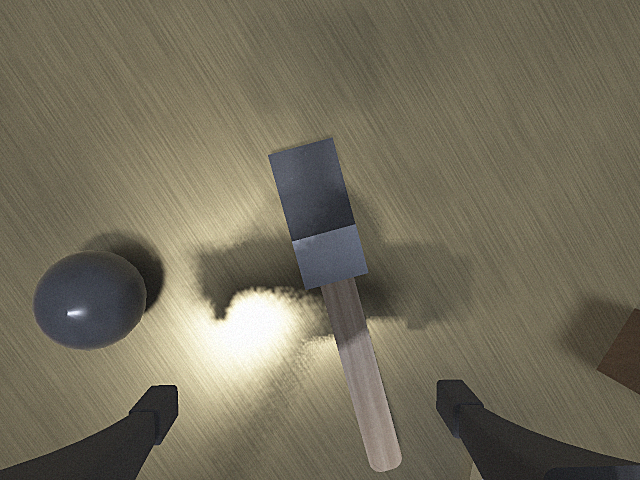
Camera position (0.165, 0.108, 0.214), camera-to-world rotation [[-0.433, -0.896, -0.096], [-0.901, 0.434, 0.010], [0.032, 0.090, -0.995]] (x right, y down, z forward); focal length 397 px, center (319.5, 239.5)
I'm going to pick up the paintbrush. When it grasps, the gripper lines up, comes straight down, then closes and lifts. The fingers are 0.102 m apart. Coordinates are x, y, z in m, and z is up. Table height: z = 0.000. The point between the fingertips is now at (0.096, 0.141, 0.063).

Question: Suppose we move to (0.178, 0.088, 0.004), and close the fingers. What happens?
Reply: It's held firmly, and lifts cleanly.

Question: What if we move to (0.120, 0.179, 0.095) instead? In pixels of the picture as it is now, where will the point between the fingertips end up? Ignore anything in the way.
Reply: (165, 435)

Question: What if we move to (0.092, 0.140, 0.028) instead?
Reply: (313, 369)

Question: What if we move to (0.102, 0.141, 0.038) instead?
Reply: (302, 361)

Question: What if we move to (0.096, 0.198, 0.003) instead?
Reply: (214, 389)

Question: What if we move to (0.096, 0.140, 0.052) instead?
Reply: (309, 385)

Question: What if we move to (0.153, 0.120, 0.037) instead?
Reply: (295, 239)
